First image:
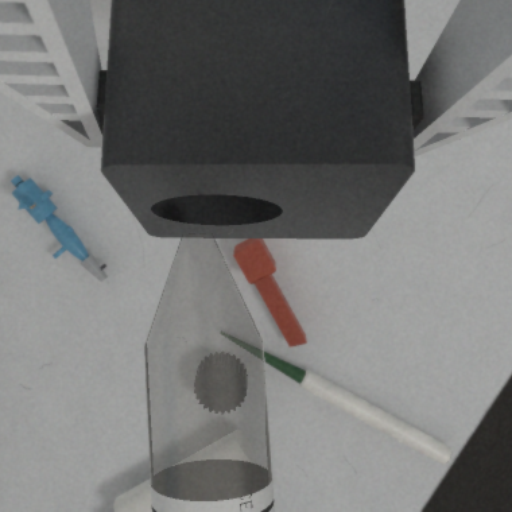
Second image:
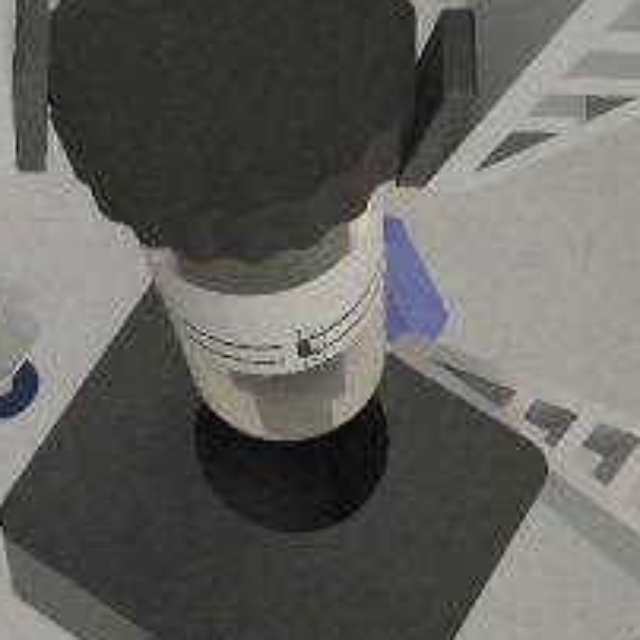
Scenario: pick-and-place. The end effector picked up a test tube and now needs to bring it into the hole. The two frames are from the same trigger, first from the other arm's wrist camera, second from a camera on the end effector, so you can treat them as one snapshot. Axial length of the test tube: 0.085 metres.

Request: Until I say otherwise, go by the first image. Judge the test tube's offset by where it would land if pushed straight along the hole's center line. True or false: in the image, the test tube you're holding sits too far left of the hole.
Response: True
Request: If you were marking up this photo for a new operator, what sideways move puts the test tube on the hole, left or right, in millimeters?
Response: Right, 3.3 mm
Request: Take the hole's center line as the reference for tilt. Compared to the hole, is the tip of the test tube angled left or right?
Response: Left.
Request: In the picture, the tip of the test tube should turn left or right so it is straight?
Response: right
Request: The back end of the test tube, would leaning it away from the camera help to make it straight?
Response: No
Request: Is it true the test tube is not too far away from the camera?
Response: No
